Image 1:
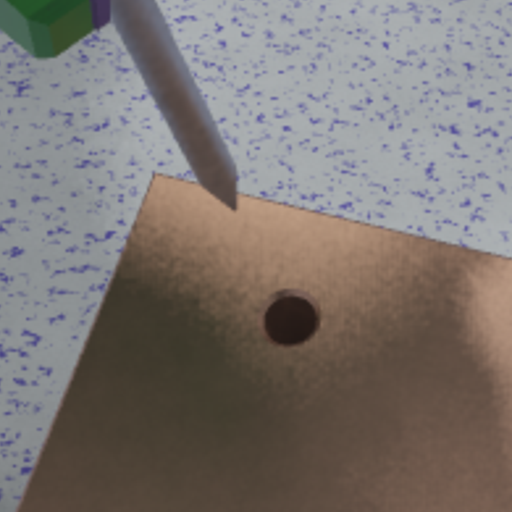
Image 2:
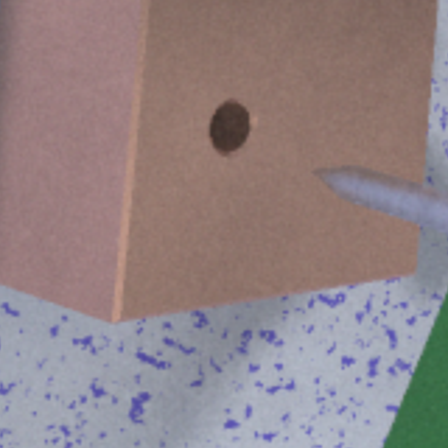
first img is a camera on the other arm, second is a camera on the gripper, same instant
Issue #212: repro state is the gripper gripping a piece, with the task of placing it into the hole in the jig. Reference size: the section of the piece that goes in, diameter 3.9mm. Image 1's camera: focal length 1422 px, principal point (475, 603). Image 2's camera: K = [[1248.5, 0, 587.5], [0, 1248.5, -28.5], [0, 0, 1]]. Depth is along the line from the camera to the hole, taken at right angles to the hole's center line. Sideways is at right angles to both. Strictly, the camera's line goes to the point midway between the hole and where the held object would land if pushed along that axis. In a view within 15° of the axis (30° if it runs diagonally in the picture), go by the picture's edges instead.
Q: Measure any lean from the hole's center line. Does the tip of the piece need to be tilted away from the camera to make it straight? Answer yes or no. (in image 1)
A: yes
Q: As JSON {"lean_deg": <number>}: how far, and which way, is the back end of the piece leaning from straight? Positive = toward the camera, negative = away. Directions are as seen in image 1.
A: {"lean_deg": -3}
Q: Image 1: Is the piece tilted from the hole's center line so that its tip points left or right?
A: right
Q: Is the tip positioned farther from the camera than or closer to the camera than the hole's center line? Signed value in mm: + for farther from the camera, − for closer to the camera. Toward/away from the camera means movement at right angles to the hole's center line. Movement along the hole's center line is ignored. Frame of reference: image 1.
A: 3.6
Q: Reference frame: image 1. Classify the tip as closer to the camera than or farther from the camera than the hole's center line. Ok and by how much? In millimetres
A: farther, 3.6 mm
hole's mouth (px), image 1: (289, 317)
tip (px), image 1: (235, 208)
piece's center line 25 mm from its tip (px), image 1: (146, 36)
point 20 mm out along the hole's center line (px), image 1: (249, 220)
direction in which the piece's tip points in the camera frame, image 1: [0.13, 0.31, 0.94]
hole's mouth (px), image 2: (233, 127)
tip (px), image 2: (314, 171)
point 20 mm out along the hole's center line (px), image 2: (348, 147)
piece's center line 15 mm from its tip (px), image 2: (410, 201)
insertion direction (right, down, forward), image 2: [-0.80, -0.03, 0.60]
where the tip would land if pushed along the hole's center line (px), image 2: (216, 152)
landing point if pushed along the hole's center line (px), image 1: (271, 293)
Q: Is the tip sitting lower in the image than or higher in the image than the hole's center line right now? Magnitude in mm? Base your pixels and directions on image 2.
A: lower, 3.2 mm
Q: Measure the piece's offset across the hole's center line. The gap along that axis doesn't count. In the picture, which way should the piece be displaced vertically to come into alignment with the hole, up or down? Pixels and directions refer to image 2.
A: Up
